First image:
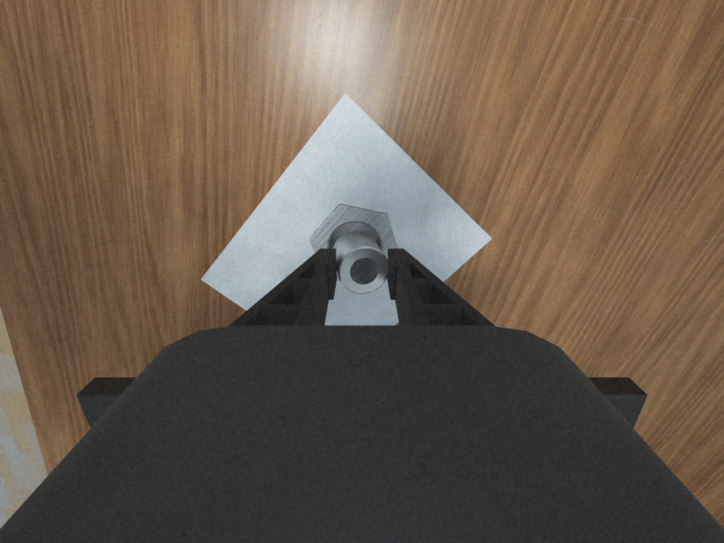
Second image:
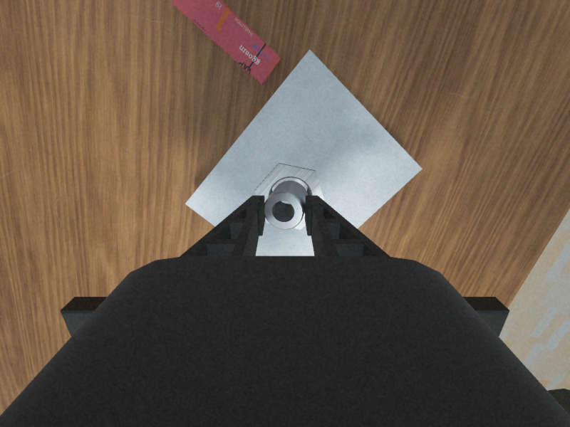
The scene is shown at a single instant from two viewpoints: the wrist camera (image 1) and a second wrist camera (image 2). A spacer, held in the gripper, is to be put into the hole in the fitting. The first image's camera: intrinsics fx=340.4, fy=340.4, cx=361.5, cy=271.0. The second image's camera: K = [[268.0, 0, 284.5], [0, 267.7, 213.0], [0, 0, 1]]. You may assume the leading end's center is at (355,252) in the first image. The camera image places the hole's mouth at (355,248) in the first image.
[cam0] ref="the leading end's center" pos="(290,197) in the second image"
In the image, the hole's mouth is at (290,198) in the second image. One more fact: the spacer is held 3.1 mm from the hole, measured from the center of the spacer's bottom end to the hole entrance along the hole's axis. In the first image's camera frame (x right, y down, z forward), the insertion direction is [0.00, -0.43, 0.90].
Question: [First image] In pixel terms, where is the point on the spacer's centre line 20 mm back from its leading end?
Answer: (363,270)

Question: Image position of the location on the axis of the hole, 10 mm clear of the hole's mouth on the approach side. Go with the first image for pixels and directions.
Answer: (354,256)

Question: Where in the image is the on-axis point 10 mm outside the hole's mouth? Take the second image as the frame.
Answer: (290,203)

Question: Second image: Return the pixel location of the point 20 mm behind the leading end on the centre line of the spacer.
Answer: (283,210)

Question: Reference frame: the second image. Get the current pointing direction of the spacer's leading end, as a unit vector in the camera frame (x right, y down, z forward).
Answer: [0.19, -0.38, 0.91]

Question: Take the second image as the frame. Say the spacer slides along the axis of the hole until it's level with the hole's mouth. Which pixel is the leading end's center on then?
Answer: (290,196)

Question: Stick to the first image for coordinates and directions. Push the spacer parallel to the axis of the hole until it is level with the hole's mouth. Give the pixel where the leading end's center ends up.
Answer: (355,250)

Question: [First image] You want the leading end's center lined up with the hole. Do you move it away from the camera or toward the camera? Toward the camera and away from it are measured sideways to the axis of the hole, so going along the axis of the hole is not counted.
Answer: toward

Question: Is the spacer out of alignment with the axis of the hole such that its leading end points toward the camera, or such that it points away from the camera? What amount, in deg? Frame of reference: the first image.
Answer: away, 2.4°

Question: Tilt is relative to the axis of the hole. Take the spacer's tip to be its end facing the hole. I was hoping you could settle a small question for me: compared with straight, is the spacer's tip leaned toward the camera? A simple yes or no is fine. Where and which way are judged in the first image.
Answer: No

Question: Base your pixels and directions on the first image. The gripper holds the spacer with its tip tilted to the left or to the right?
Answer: The tip is tilted to the left.

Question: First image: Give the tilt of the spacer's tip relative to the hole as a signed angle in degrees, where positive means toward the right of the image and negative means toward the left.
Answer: -10.8°

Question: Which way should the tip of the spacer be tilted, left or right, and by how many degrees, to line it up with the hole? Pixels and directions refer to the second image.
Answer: Left, 11.0 degrees

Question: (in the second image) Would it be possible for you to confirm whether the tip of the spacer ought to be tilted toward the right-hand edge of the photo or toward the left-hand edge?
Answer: It ought to be tilted toward the left-hand edge.

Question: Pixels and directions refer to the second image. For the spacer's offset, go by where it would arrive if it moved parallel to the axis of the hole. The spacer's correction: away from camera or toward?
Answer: Away from the camera.

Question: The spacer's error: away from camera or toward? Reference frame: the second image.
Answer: Toward the camera.
